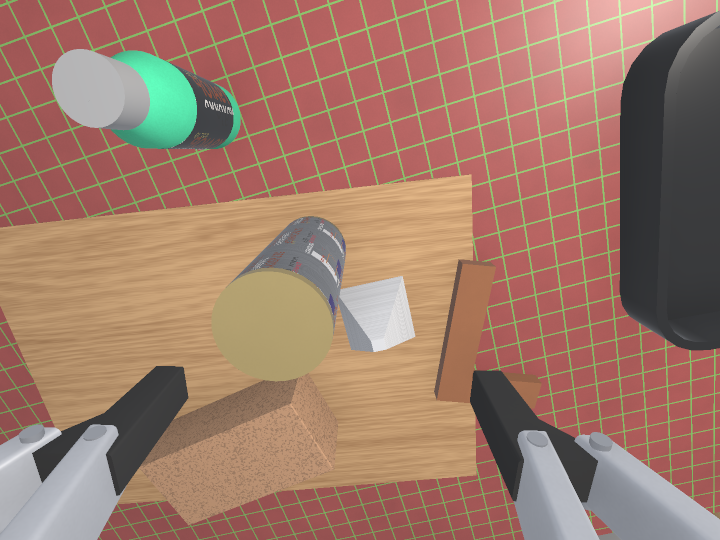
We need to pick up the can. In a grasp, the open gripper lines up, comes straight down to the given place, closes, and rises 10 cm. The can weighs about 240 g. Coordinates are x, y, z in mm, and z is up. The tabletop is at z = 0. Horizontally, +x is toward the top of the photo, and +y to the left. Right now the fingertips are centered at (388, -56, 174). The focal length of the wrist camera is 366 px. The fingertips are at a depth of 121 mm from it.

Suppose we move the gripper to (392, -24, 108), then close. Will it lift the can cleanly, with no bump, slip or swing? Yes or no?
Yes

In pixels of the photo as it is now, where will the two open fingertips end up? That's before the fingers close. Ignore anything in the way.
(182, 296) and (371, 298)

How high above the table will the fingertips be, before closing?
108 mm
